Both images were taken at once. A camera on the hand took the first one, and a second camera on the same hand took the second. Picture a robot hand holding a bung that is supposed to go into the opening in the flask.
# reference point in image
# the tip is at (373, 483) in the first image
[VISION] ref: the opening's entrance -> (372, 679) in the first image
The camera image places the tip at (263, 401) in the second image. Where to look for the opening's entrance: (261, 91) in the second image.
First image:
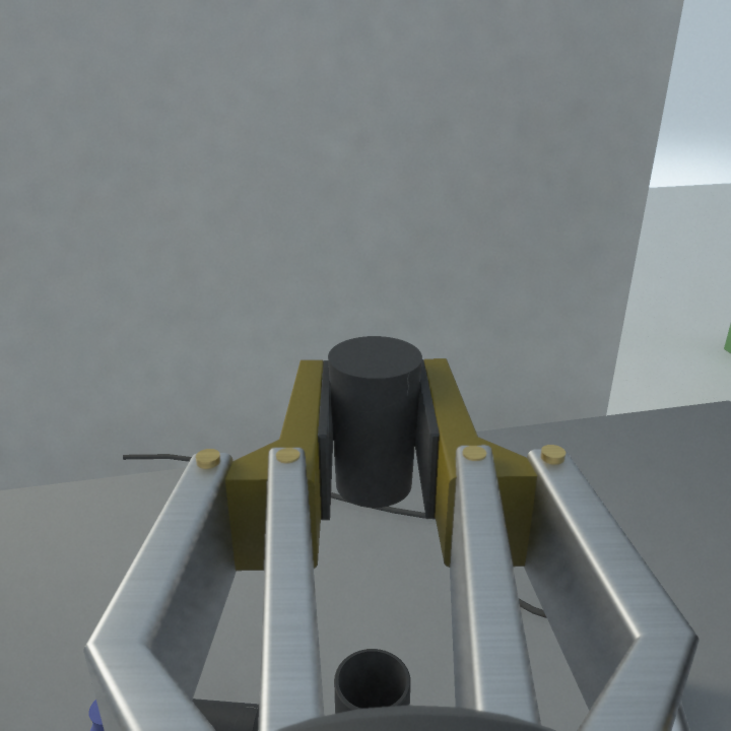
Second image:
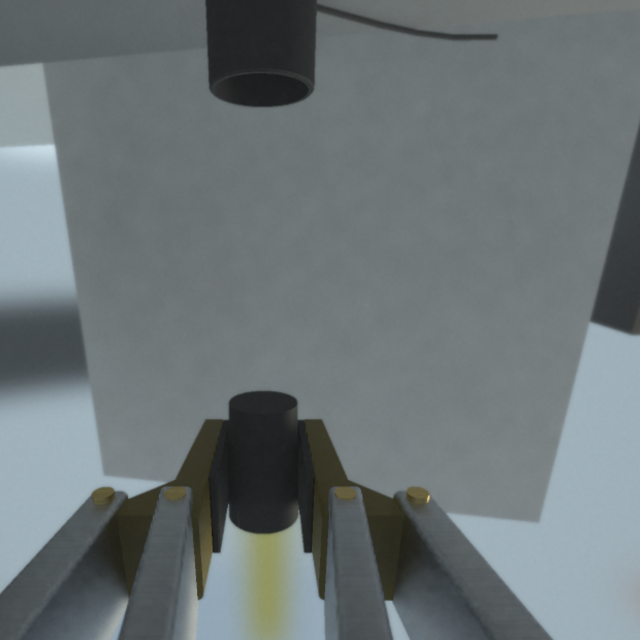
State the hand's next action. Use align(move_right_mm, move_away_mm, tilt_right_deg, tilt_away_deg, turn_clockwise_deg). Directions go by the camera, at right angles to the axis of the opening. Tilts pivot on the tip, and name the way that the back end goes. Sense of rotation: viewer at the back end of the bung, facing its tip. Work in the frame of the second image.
align(0.0, -0.1, 0, 0, 0)
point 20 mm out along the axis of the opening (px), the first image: (372, 633)
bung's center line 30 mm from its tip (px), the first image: (374, 382)
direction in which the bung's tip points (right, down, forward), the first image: [0.00, 0.89, 0.46]
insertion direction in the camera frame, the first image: [0.00, 0.89, 0.46]
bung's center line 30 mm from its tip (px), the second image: (263, 492)
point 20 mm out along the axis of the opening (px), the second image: (262, 188)
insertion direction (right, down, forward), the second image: [0.00, -0.94, -0.33]
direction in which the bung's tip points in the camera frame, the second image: [0.00, -0.94, -0.33]
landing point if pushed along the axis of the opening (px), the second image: (261, 91)
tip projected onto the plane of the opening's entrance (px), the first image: (372, 679)
